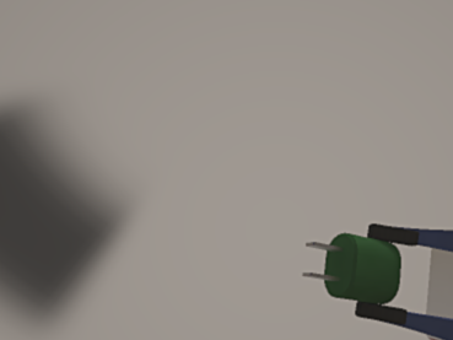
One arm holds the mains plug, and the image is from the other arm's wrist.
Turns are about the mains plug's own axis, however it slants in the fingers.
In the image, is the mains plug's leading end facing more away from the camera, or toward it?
toward

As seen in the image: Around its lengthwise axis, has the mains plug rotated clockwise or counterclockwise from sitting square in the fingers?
counterclockwise

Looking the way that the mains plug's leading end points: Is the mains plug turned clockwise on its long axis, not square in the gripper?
yes
